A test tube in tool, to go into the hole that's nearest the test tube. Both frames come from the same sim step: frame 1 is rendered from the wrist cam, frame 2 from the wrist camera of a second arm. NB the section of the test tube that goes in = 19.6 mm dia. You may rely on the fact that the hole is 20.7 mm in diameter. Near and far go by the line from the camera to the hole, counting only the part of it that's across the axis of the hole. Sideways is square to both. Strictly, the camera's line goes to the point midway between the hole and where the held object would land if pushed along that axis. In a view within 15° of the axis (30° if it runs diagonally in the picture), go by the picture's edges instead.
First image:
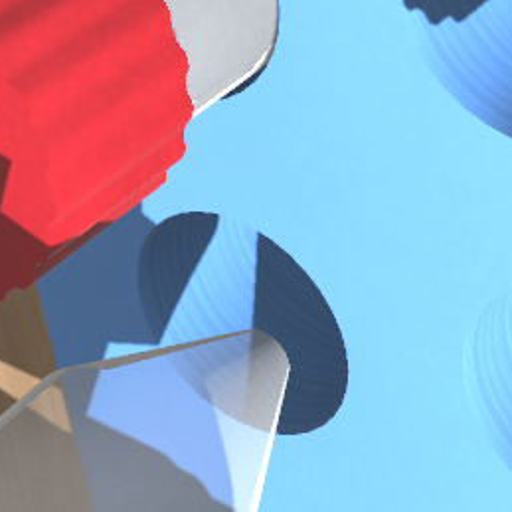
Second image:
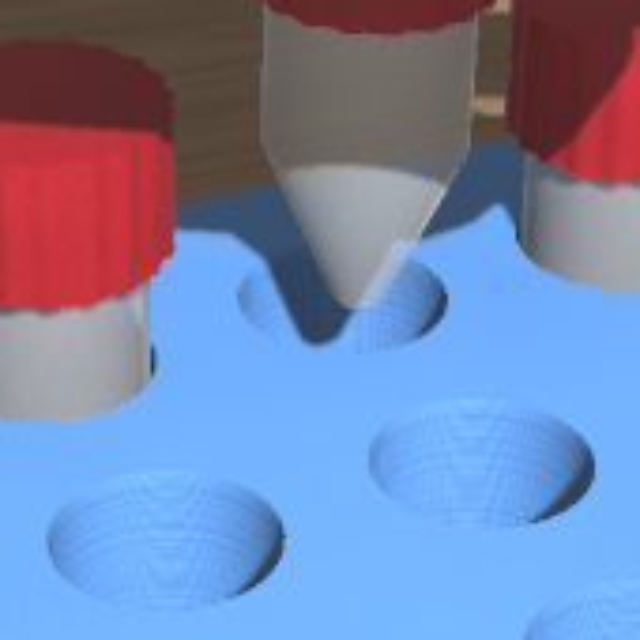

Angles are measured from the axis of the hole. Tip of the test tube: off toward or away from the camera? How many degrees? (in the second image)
Away, 2°
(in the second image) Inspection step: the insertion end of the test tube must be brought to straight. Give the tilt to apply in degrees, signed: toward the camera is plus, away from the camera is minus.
2°
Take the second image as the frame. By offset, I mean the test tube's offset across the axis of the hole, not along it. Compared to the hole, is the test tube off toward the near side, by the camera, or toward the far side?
Toward the near side, 4 mm.
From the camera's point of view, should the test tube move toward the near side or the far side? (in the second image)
Toward the far side.
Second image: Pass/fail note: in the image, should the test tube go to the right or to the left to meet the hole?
To the left
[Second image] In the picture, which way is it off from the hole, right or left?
right
